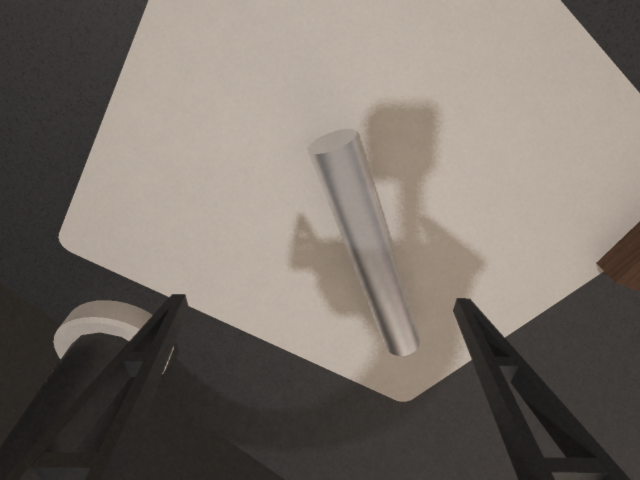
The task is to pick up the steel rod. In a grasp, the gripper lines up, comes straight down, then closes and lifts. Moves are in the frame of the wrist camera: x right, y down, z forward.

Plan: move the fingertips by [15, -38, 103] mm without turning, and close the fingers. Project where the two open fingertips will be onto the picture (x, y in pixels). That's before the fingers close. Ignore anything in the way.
[280, 203] and [414, 205]

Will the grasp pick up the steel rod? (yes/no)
no

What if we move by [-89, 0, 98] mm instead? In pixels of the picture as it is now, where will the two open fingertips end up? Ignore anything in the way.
[88, 271] and [227, 273]

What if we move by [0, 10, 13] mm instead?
[201, 326] and [440, 329]

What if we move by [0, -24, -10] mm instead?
[173, 213] and [468, 218]

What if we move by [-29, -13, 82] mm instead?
[187, 249] and [337, 251]

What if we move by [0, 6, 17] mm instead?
[205, 310] and [435, 313]

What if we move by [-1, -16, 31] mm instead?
[214, 242] and [420, 245]

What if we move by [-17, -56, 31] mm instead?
[170, 133] and [377, 137]

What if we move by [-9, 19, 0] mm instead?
[156, 367] and [424, 371]
